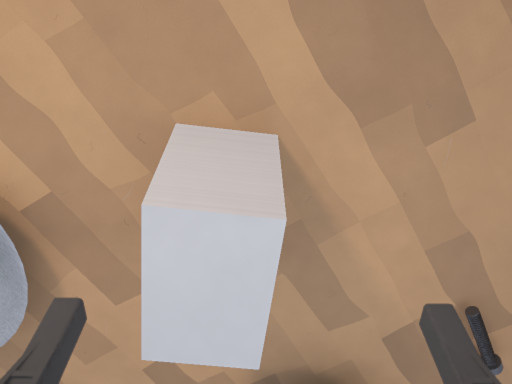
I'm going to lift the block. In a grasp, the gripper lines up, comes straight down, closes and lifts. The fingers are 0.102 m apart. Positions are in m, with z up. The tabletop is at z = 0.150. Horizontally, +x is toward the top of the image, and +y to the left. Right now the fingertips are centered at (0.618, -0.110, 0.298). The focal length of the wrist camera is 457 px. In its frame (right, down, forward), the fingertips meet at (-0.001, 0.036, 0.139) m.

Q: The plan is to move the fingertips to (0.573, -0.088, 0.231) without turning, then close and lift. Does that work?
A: Yes.

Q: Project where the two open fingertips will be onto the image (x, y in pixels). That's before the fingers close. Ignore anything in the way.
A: (103, 279) and (315, 282)

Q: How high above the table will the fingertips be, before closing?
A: 0.081 m
